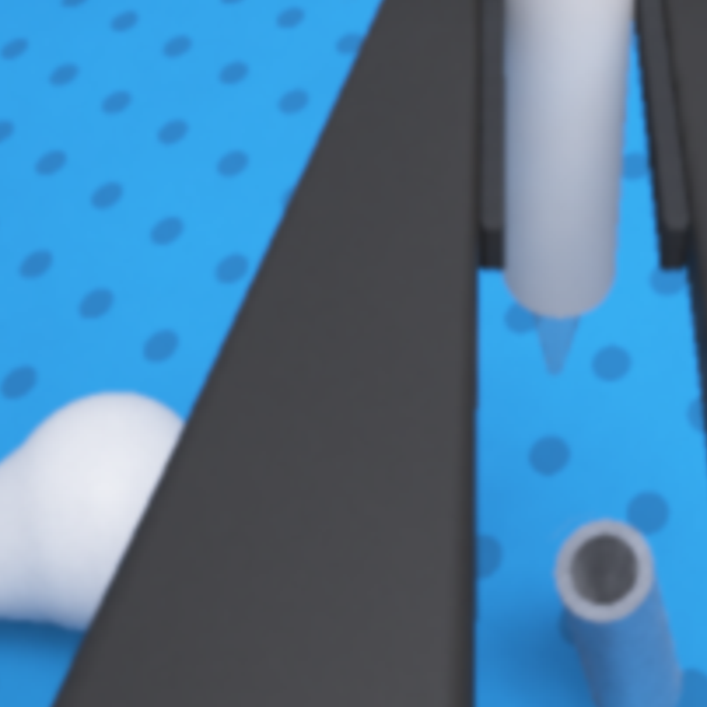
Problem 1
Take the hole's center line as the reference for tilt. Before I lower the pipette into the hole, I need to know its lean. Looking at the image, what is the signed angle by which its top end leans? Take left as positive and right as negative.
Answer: -10°

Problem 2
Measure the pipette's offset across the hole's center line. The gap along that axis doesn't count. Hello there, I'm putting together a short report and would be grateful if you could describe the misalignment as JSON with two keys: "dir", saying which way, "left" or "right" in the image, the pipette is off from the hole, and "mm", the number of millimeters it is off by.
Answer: {"dir": "right", "mm": 1}

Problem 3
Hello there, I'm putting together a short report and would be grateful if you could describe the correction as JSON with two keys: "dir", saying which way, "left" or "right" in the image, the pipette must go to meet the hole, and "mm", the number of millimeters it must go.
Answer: {"dir": "left", "mm": 1}

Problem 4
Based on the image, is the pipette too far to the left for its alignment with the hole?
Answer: No

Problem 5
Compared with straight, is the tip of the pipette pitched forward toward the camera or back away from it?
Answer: The tip is pitched back away from the camera.

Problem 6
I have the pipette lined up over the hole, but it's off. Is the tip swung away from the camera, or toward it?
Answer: Away from the camera.

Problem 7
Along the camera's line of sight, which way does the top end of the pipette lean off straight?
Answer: Toward the camera
